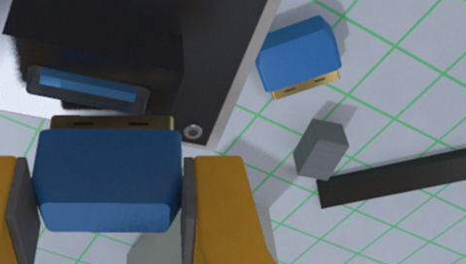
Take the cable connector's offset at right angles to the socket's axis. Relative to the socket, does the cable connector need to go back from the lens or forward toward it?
Forward toward the lens, 4.8 mm.

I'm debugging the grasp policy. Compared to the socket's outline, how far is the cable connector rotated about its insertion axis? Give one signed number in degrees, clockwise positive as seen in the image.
-14°

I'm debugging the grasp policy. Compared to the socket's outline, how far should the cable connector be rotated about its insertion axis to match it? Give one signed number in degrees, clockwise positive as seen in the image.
14°

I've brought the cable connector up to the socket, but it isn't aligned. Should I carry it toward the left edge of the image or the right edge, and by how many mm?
The left edge, 6.2 mm

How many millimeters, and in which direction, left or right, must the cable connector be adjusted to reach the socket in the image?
6.2 mm, left

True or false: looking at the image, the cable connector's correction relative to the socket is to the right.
False

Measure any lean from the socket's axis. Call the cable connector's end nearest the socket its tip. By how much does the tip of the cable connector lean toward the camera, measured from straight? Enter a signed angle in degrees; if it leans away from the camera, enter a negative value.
5°

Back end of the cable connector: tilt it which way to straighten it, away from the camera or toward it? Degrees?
Toward the camera, 5°
